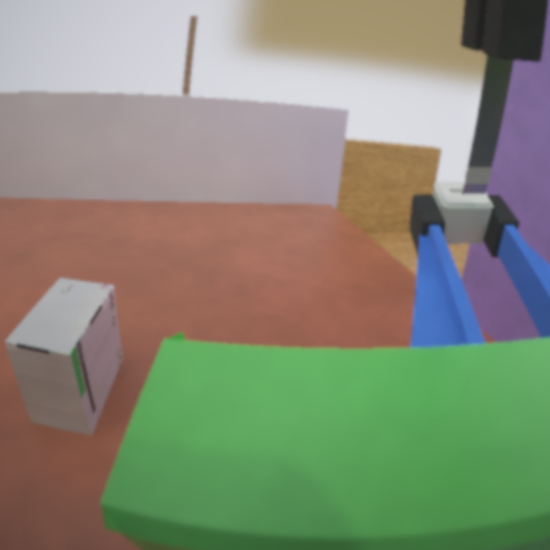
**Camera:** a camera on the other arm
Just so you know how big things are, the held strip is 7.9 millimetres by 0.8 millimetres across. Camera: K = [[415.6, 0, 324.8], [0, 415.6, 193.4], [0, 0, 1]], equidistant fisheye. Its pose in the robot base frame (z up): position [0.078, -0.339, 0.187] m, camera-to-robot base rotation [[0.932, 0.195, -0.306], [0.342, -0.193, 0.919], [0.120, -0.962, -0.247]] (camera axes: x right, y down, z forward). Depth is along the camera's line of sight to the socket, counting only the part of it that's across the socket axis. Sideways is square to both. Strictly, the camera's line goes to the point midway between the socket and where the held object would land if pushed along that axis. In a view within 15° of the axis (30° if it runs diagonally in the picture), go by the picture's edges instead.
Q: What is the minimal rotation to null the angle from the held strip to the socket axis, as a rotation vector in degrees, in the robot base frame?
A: [-5, -1, 0]
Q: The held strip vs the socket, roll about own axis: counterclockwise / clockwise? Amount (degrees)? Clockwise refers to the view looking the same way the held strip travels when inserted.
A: Can't tell exactly from this view: somewhere between 8 degrees clockwise and 22 degrees counterclockwise. A closer look or another angle would help.
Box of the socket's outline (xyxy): [449, 188, 476, 192]
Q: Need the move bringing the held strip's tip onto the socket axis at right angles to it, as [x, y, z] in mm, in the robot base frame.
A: [-3.2, 8.1, 2.8]
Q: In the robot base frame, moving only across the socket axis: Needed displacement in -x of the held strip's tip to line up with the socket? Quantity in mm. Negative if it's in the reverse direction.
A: 3.2
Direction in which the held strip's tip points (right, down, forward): [0.02, 0.80, 0.61]
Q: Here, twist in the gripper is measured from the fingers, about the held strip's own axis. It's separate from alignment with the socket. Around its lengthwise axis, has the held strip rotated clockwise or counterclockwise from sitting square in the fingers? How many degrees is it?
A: Hard to tell from this view: somewhere between 20 degrees clockwise and 10 degrees counterclockwise. A closer look or another angle would help.
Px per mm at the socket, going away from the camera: 1.5
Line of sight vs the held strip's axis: 55 degrees
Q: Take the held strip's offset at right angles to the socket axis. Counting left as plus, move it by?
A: 3.5 mm
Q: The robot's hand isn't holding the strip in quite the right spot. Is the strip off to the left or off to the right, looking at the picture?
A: It's off to the right.
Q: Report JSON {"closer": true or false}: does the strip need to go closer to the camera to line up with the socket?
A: {"closer": false}
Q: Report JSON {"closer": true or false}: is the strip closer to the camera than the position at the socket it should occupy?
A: {"closer": true}
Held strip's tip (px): x=473, y=193
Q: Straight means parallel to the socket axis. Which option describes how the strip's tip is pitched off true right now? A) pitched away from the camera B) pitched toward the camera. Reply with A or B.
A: A
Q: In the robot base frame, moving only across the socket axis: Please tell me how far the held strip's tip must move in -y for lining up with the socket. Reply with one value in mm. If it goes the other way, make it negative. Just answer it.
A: -8.1
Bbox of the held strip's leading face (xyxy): [461, 192, 485, 194]
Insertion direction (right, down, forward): [0.00, 0.85, 0.53]
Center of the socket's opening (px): x=463, y=190
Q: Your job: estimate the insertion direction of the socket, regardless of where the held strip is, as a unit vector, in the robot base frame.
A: [0.00, 0.33, -0.95]
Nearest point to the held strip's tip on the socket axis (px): x=465, y=178
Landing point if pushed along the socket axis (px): x=470, y=205
